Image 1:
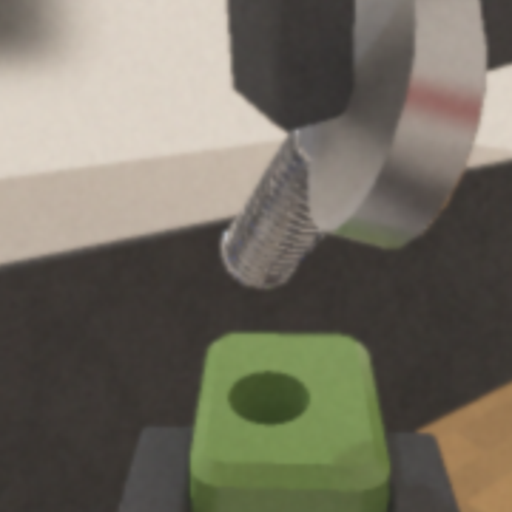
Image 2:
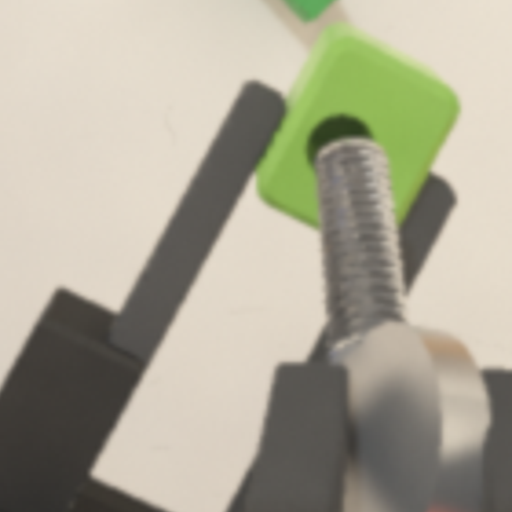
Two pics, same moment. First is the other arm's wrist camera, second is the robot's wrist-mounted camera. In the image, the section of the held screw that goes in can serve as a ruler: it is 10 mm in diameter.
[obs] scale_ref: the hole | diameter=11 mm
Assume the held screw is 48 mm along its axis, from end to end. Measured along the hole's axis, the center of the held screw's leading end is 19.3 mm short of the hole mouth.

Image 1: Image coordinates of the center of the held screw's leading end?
(257, 254)

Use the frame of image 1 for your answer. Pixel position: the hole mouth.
(269, 396)

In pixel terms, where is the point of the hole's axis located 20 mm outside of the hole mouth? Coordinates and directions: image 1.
(269, 261)

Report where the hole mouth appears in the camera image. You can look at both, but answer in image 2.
(340, 148)

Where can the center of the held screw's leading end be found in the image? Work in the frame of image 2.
(351, 159)

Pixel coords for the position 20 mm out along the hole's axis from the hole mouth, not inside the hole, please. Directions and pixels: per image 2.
(350, 187)

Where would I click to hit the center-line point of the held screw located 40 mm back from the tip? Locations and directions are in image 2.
(384, 485)

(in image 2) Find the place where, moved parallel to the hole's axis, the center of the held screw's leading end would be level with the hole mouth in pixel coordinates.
(341, 125)

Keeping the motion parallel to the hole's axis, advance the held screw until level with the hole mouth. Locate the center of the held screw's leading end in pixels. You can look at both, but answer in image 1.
(257, 380)

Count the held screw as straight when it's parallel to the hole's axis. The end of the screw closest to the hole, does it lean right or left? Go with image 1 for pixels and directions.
It leans left.

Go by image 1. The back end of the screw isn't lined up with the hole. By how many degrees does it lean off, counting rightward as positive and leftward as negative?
+19°

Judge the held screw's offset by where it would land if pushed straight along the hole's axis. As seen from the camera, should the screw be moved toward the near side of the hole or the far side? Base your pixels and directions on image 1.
near

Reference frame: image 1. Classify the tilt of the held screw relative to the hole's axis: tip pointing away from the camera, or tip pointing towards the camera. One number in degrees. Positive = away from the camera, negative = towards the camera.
+36

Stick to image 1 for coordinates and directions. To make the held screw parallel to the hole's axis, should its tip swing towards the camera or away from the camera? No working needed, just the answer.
Towards

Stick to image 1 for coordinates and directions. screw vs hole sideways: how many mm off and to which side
1.6 mm, left
